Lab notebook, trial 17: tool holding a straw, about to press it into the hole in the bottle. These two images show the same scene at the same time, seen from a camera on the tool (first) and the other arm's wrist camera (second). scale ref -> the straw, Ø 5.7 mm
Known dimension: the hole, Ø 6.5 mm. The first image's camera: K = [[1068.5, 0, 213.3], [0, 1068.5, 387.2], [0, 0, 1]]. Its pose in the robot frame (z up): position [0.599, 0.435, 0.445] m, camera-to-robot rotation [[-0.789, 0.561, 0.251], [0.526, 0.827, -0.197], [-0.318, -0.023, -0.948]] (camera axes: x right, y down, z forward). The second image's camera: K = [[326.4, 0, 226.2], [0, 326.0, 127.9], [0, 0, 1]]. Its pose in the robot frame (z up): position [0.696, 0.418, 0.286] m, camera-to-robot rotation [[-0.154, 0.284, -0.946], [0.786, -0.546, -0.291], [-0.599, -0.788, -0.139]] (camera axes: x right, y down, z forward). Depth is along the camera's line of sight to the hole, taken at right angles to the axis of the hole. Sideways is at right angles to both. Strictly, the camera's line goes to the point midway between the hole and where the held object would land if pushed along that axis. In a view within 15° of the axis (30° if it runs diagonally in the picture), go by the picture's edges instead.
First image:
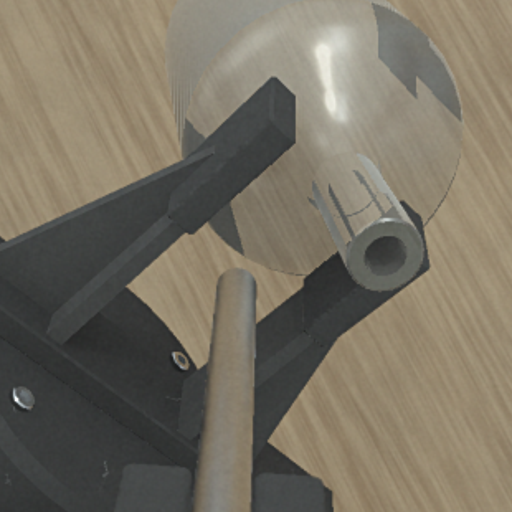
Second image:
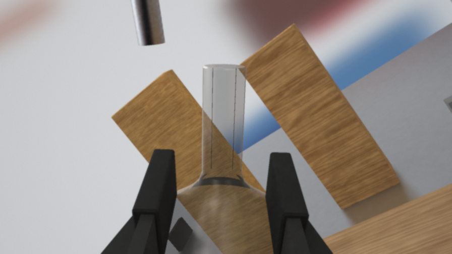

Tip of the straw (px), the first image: [236, 286]
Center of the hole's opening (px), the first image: [385, 256]
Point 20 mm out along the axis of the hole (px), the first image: [419, 316]
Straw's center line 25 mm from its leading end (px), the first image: [231, 367]
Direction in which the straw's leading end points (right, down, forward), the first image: [0.05, -0.48, 0.88]
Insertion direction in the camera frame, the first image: [-0.08, -0.50, 0.86]
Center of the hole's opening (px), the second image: [224, 66]
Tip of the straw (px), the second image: [151, 43]
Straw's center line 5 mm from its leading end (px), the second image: [147, 19]
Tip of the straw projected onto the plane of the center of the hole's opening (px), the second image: [152, 72]
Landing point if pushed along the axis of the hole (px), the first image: [232, 269]
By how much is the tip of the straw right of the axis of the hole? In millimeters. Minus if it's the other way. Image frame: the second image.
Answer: -17.3
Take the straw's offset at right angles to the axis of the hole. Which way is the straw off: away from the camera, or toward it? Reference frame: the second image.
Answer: toward
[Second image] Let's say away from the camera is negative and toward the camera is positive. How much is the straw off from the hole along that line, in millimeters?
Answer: +15.0 mm
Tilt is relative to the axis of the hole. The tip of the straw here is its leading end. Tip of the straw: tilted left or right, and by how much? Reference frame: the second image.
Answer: Right by 7°
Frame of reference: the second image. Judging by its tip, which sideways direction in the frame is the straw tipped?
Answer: Right
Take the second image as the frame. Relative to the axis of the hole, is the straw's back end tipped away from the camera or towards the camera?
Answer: Towards
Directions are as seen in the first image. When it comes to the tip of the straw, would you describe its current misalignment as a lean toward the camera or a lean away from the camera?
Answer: Away
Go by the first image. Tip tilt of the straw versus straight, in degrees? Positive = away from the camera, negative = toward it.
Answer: +4°
